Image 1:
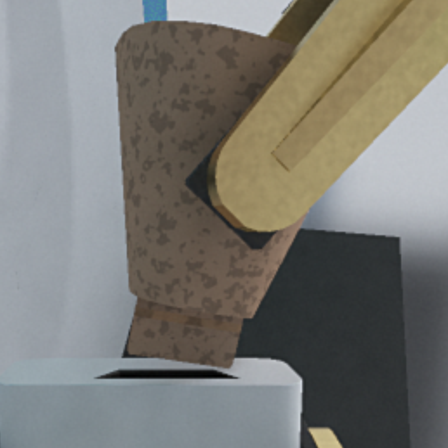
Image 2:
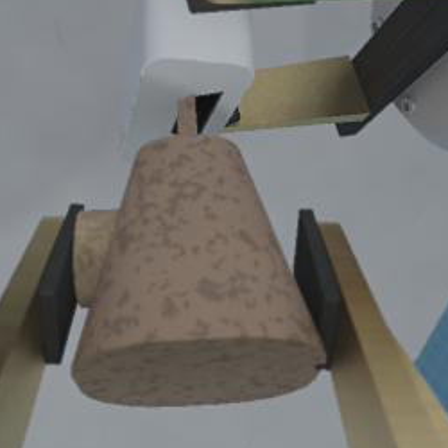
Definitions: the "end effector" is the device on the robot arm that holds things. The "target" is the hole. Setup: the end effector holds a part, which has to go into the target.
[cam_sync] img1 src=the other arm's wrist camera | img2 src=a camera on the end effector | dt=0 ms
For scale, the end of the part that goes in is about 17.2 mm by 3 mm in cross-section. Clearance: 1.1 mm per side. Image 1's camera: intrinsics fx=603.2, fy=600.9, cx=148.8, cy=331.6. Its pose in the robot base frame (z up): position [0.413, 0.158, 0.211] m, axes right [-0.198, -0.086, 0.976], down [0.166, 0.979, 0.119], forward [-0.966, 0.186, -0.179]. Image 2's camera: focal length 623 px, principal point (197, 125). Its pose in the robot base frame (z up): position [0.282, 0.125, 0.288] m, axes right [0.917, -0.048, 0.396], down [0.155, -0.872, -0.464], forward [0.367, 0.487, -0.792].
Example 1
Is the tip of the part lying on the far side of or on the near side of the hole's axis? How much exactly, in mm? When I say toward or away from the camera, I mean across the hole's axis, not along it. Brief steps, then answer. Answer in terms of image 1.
Image 1: leading end at (177, 359), hole at (166, 374)
Image 2: leading end at (185, 122), hole at (193, 117)
Let g be the gap along the axis, d the offset away from image 1's camera, and s the offset to the right in image 1
s ≈ 1.7 mm
In image 1 it looks 2.3 mm out along the axis: 0.97 g + 0.24 d = 2.3
In image 2 it looks -1.4 mm across the axis (right is positive): -0.97 d + 0.25 s = -1.4
Solving: g = 1.9 mm, d = 1.9 mm
Answer: 1.9 mm to the far side

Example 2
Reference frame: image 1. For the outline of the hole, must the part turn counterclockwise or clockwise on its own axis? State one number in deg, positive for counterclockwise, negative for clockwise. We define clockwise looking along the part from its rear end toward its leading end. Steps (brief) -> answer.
Across its leading end, its midline runs from (130, 352) to (223, 366)
Matched to the hole, that would run from (129, 350) to (225, 368)
So it's rolled about 11° counterclockwise
Answer: -11

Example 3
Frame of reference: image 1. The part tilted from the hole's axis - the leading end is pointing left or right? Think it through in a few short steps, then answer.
Leading end at (177, 359)
30 mm back along its center line: (218, 167)
If it were straight, that would be at (179, 163)
The difference has a component of 38.9 px right
At about 6.72 px/mm, that's 38.9 / 6.72 = 5.8 mm
Its rear end leans asin(5.8 / 30) = 11° that way, so its leading end points left
Answer: Left

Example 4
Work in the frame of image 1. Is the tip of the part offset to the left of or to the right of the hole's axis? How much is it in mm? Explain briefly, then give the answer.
Leading end at (177, 359), hole at (166, 374)
Gap along the axis ≈ 2.0 mm
Pushed straight in, it lands at (177, 371)
Its miss has a component of 11.0 px right
Scale that way ≈ 6.39 px/mm
Offset = 11.0 / 6.39 = 1.7 mm
Answer: 1.7 mm right

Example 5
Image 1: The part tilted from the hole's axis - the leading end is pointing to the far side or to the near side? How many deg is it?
1 degree to the near side
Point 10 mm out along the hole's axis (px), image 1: (166, 310)
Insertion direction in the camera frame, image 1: [0.00, 0.99, 0.17]
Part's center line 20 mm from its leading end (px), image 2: (191, 223)
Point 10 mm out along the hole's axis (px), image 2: (194, 168)
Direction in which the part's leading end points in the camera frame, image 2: [-0.05, -0.81, 0.58]
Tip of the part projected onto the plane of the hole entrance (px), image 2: (185, 112)

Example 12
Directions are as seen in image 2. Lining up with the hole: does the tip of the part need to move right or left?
Right
